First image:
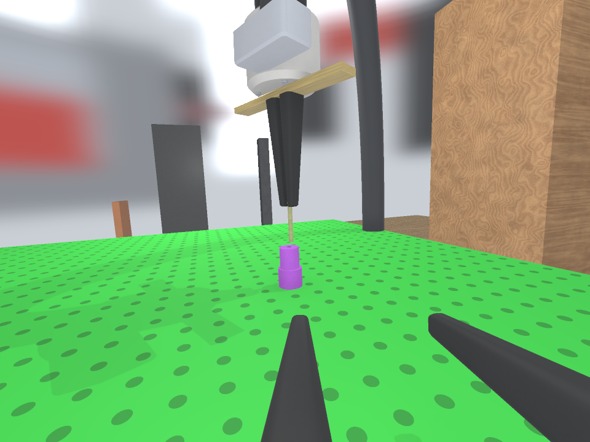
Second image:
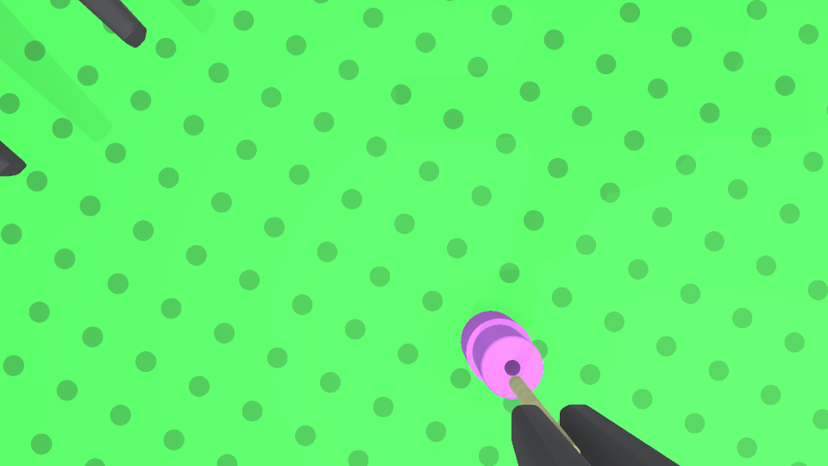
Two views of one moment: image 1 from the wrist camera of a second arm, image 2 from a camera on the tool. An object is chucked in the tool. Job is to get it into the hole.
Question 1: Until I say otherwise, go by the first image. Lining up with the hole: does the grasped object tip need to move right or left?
left
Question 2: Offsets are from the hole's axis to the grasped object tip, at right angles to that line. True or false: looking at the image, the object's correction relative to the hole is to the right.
False
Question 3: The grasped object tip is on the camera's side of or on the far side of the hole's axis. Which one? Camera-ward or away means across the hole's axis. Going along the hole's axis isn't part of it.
far side
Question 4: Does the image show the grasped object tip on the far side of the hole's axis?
yes
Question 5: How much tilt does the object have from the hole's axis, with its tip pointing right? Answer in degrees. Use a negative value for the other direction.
0
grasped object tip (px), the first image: (291, 241)
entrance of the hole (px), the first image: (289, 246)
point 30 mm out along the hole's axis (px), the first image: (287, 214)
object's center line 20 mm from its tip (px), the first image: (290, 220)
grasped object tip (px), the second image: (516, 382)
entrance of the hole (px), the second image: (512, 367)
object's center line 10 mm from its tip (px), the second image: (524, 394)
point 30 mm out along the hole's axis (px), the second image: (540, 402)
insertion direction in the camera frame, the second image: [-0.01, 0.01, 1.00]
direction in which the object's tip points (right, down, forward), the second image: [-0.01, 0.01, 1.00]
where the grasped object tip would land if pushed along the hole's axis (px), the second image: (513, 378)
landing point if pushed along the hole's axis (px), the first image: (291, 246)
